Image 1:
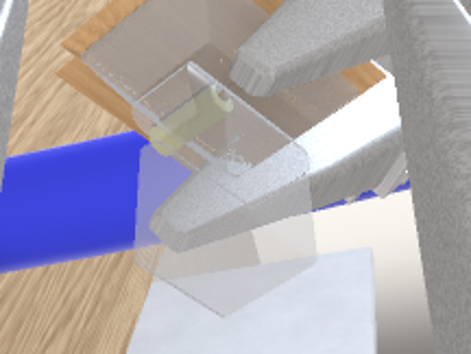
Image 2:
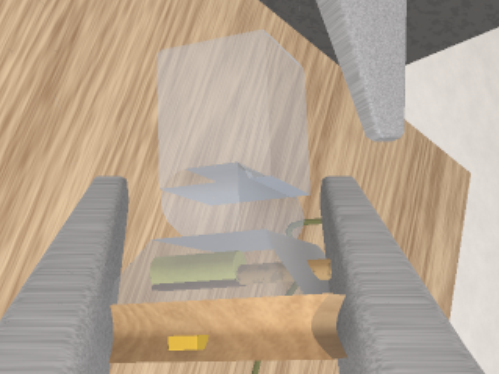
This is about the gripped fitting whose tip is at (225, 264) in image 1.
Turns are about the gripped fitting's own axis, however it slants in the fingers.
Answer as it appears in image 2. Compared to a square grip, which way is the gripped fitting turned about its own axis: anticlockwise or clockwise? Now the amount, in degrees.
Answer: Anticlockwise, 24.4°

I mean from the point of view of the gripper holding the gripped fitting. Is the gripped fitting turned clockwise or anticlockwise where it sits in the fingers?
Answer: Anticlockwise

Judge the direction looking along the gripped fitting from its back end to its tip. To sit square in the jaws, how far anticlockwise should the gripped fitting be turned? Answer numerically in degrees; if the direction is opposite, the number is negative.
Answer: -24.4

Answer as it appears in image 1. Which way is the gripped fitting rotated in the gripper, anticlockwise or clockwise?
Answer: Clockwise

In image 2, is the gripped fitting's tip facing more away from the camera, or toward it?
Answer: Away

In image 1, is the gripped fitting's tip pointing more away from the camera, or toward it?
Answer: Toward
